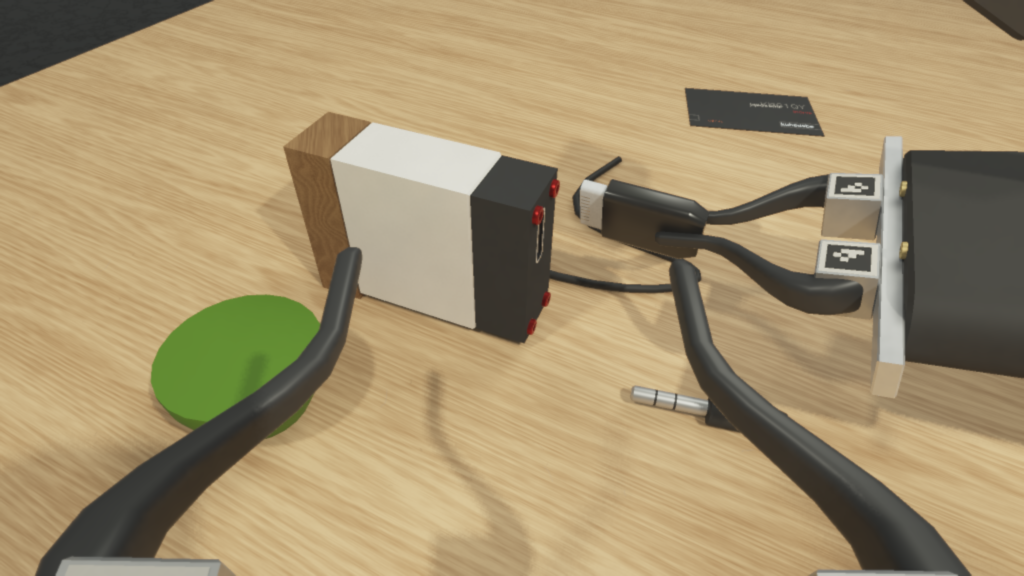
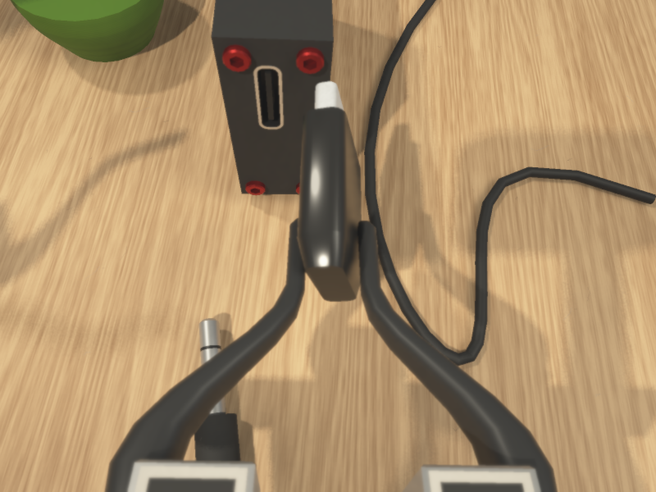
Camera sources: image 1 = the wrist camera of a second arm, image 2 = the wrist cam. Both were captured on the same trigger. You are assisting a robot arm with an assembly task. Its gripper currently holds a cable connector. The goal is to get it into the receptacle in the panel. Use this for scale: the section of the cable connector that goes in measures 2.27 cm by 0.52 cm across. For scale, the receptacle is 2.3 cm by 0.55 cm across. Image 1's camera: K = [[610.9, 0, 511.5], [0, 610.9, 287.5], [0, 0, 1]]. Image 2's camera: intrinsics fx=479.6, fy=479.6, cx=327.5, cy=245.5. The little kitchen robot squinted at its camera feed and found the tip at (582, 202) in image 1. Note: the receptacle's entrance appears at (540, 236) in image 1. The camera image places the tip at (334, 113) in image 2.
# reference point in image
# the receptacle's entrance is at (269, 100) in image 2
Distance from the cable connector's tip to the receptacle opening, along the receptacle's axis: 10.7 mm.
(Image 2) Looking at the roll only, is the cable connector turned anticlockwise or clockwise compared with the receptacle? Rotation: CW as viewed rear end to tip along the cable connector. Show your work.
Across its tip, its midline runs from (324, 114) to (344, 112)
Matched to the receptacle, that would run from (324, 113) to (344, 114)
So it's rolled about 15° anticlockwise
Final answer: Anticlockwise
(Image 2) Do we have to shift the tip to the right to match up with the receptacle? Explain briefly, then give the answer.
Tip at (334, 113), receptacle at (269, 100)
Gap along the axis ≈ 10.7 mm
Pushed straight in, it lands at (333, 81)
Its miss has a component of 63.7 px to the right
Scale that way ≈ 3.71 px/mm
Offset = 63.7 / 3.71 = 17.2 mm
Final answer: No
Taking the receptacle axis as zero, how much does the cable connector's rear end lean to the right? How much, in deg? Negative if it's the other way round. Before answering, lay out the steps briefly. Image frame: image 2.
Tip at (334, 113)
30 mm back along its center line: (333, 216)
If it were straight, that would be at (338, 217)
The difference has a component of 4.7 px to the left
At about 4.37 px/mm, that's 4.7 / 4.37 = 1.1 mm
Its rear end leans asin(1.1 / 30) = 2° that way, so its tip points to the right
Final answer: -2
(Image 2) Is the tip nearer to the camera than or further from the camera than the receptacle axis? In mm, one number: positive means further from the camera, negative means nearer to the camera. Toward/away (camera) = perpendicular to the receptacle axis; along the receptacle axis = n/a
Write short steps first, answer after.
Image 2: tip at (334, 113), receptacle at (269, 100)
Image 1: tip at (582, 202), receptacle at (540, 236)
Let g be the gap along the axis, d the offset away from image 2's camera, and s the offset to the right in image 2
s ≈ 17.2 mm
In image 2 it looks 2.0 mm out along the axis: 0.74 g + 0.67 d - 0.06 s = 2.0
In image 1 it looks -16.9 mm across the axis (down is positive): 0.75 d - 0.66 s = -16.9
Solving: g = 10.8 mm, d = -7.4 mm
Final answer: -7.4
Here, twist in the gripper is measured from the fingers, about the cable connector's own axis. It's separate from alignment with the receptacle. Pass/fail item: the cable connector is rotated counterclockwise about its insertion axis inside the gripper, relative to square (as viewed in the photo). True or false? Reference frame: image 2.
True
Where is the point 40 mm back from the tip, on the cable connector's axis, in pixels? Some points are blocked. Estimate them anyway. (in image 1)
(684, 230)
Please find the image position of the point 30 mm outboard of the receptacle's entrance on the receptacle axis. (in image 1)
(616, 256)
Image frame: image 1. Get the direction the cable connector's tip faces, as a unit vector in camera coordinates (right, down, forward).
[-0.91, -0.30, 0.29]
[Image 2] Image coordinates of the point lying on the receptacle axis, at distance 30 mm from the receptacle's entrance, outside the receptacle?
(265, 193)
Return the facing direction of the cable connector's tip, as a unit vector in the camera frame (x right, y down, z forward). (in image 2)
[0.01, -0.90, 0.43]
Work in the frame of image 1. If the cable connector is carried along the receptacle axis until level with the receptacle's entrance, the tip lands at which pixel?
(556, 195)
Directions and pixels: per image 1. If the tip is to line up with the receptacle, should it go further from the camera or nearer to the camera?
Nearer
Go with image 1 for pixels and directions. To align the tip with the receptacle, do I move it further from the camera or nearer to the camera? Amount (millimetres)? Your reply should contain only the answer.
Nearer, 8.7 mm
